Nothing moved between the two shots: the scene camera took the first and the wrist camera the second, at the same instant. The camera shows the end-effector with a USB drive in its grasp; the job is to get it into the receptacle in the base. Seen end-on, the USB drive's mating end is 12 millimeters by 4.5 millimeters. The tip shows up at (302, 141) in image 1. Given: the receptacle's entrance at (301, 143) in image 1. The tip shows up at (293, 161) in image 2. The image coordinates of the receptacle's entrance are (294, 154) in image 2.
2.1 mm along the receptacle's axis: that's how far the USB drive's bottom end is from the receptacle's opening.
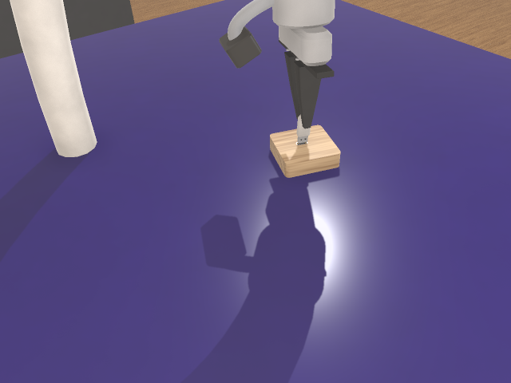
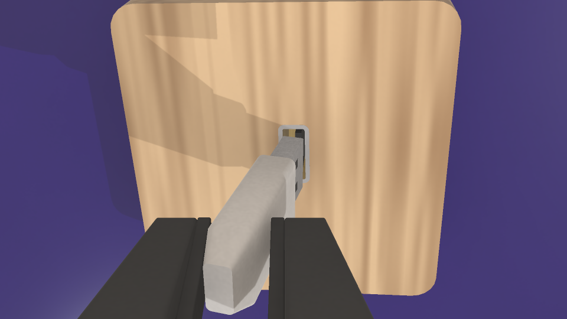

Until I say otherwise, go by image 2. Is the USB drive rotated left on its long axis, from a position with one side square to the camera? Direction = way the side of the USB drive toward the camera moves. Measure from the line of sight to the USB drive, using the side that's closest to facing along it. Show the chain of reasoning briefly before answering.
Across its tip, its midline runs from (282, 160) to (303, 163)
Square to the camera, that would run from (283, 156) to (302, 167)
So it's rolled about 26° left
So: yes
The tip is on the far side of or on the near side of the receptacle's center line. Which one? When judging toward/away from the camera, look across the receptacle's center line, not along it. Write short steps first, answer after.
Image 2: tip at (293, 161), receptacle at (294, 154)
Image 1: tip at (302, 141), receptacle at (301, 143)
Let g be the gap along the axis, d the offset away from image 2's camera, and s the offset to the right in image 2
s ≈ 0.0 mm
In image 2 it looks 1.6 mm out along the axis: 0.47 g + 0.88 d = 1.6
In image 1 it looks 1.8 mm out along the axis: 0.83 g + 0.1 d + 0.55 s = 1.8
Solving: g = 2.1 mm, d = 0.7 mm
So: far side
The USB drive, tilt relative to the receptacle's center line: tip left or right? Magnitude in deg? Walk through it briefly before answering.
Tip at (293, 161)
30 mm back along its center line: (247, 240)
If it were straight, that would be at (277, 244)
The difference has a component of 30.3 px left
At about 5.83 px/mm, that's 30.3 / 5.83 = 5.2 mm
Its tail end leans asin(5.2 / 30) = 10° that way, so its tip points right
So: right, 10°
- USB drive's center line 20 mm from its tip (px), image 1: (303, 129)
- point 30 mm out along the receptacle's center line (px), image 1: (302, 122)
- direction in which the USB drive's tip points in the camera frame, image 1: [0.00, 0.64, 0.77]
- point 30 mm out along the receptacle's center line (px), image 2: (278, 234)
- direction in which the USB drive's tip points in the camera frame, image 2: [0.28, -0.45, 0.85]
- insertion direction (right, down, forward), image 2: [0.10, -0.47, 0.88]
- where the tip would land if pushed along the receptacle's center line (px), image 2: (293, 157)
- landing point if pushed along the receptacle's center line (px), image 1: (302, 142)
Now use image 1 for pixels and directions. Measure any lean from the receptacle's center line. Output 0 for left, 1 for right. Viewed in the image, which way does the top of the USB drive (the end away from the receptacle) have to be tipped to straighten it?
0
